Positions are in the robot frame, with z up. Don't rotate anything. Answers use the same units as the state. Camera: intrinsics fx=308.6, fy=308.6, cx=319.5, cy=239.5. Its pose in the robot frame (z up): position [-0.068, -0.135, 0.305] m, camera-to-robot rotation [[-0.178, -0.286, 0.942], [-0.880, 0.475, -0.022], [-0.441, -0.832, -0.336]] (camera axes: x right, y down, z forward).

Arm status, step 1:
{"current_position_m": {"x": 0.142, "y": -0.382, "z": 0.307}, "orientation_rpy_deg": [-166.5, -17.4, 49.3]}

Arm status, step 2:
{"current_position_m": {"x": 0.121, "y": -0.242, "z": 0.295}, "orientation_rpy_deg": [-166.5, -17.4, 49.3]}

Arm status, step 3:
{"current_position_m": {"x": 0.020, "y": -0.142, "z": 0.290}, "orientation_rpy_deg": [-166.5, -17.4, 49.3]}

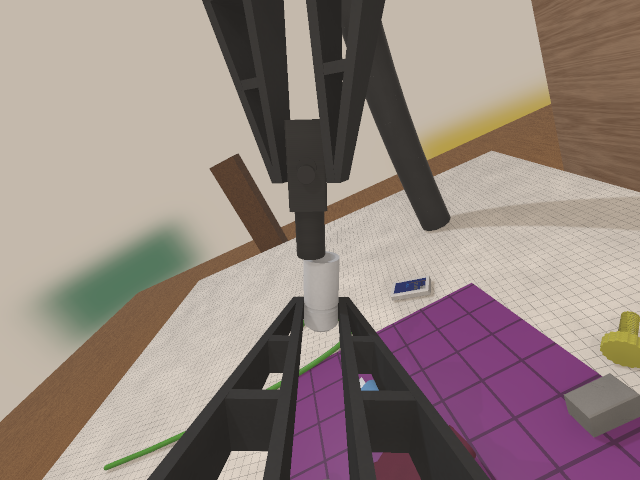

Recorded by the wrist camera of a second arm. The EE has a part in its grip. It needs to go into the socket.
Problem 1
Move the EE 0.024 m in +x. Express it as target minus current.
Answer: {"x": 0.024, "y": 0.000, "z": 0.000}

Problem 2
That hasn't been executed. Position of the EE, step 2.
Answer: {"x": 0.121, "y": -0.242, "z": 0.295}

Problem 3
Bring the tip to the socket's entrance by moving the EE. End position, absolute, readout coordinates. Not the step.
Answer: {"x": 0.026, "y": -0.145, "z": 0.286}
